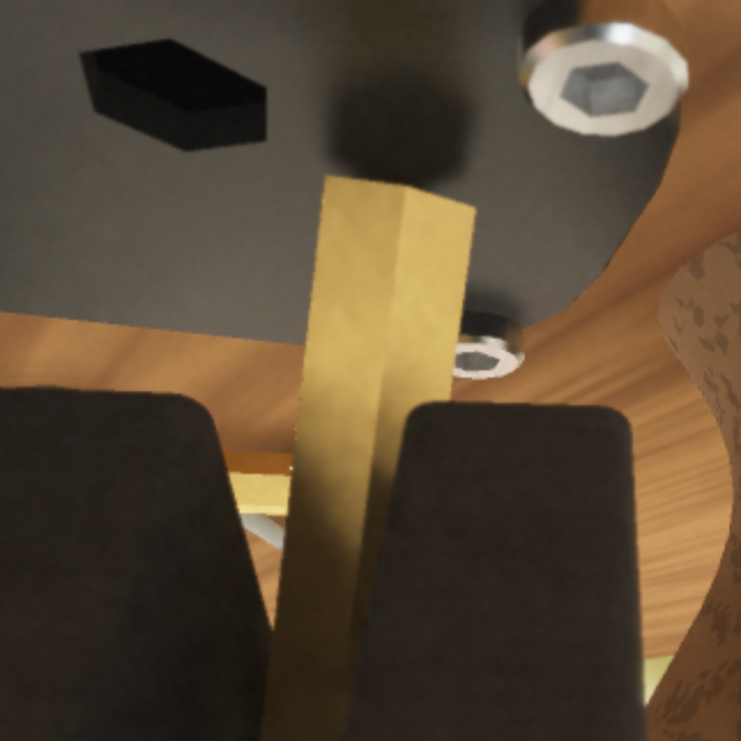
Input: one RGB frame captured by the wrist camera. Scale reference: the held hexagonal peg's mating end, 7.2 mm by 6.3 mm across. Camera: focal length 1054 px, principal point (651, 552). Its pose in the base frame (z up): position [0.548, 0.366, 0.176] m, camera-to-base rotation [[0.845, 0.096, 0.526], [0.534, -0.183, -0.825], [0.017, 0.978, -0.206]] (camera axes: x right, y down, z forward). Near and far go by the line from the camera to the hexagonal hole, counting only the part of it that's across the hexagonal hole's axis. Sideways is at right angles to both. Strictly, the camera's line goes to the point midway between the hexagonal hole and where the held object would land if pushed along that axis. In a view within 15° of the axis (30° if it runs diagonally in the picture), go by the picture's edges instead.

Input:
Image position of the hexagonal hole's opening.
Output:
(178, 99)
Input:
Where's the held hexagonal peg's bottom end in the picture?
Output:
(398, 197)
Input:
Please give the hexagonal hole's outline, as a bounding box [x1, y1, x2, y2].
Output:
[80, 39, 266, 151]
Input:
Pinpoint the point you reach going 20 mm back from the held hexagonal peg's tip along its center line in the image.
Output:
(343, 634)
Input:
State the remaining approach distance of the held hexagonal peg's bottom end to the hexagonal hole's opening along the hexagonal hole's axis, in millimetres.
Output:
1.5 mm
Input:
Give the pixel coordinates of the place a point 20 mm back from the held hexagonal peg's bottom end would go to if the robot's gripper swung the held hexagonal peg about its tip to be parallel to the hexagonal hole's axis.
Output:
(382, 650)
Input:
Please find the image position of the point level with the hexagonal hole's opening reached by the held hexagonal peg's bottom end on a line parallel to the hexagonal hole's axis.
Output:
(400, 165)
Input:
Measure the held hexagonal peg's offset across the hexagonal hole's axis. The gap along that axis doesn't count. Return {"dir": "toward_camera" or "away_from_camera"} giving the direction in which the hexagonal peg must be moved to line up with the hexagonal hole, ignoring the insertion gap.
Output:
{"dir": "toward_camera"}
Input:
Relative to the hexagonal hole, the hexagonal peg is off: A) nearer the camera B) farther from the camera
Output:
B
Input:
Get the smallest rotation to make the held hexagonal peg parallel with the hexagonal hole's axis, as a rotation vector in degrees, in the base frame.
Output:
[-23, -2, 0]
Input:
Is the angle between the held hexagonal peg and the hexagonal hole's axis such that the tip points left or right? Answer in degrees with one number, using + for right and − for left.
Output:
3
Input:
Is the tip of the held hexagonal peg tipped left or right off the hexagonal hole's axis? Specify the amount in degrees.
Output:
right, 3°
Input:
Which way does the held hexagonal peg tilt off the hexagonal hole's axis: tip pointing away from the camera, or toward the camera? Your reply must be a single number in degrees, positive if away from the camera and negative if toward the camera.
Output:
-23
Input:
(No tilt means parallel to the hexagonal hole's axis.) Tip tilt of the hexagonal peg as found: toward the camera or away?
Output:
As found, the tip is tilted 23° toward the camera.
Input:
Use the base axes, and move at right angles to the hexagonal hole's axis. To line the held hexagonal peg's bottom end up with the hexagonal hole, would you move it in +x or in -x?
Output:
-x
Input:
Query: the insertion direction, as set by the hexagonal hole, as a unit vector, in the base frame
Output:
[0.00, 0.00, -1.00]
